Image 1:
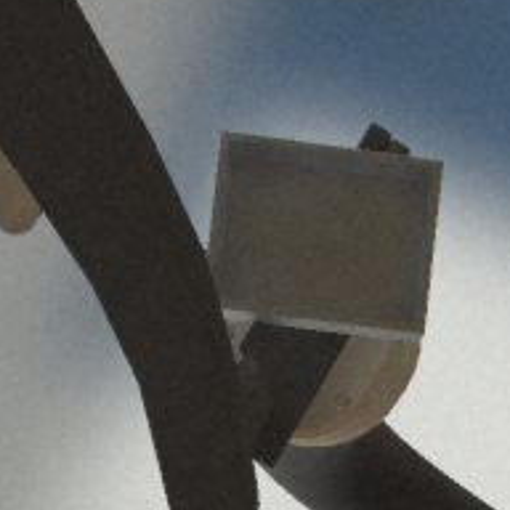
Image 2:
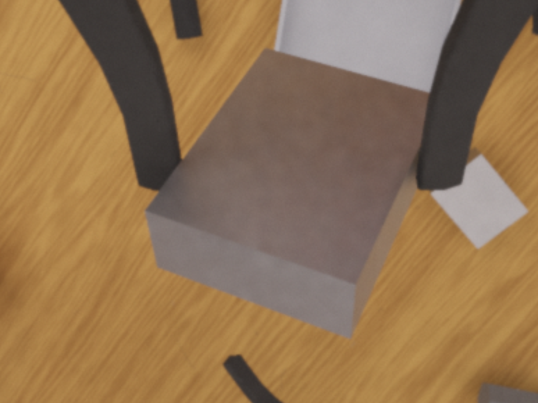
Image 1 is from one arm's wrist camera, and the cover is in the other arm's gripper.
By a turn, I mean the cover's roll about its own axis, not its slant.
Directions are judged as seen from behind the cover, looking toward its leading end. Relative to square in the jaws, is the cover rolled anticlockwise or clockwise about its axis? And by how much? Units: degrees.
23.7 degrees clockwise
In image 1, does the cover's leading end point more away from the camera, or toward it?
toward
